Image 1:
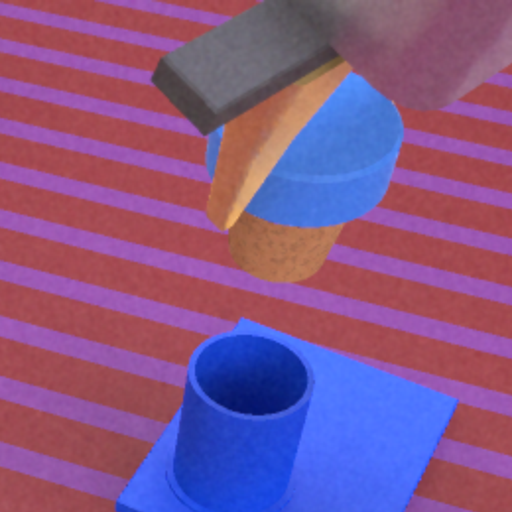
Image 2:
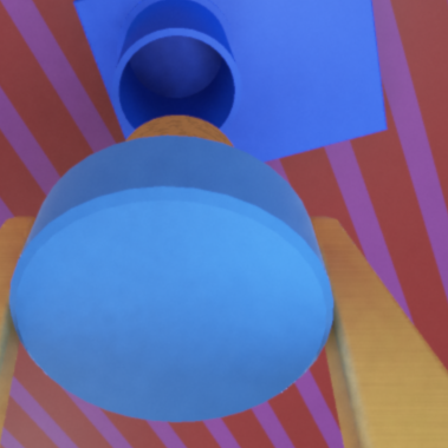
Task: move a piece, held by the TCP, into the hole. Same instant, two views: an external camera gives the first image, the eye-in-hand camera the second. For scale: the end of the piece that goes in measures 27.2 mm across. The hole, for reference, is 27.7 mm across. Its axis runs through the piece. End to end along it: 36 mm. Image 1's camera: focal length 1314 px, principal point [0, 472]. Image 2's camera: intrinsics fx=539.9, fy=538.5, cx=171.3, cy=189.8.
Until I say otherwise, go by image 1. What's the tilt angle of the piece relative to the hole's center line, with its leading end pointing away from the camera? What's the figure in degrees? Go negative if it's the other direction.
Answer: 3

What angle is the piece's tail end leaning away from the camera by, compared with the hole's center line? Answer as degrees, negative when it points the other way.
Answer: -3

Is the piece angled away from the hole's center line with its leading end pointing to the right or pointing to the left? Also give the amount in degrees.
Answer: left, 1°

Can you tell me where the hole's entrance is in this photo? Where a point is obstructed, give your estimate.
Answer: [251, 373]

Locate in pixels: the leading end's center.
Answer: [276, 248]

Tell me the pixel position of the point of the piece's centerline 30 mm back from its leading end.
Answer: [302, 141]

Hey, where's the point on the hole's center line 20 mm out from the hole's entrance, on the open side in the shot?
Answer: [263, 313]

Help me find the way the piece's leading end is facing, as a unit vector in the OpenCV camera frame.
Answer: [-0.01, 0.60, 0.80]

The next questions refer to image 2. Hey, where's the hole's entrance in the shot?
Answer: [176, 94]

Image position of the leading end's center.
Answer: [177, 171]

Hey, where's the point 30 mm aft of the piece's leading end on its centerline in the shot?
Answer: [171, 290]

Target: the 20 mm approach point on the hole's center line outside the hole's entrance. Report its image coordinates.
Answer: [177, 127]

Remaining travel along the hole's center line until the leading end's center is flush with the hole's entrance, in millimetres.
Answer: 39.6 mm

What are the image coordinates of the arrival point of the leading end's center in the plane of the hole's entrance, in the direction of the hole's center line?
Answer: [176, 93]

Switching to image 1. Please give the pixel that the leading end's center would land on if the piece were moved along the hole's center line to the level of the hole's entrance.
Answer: [250, 374]
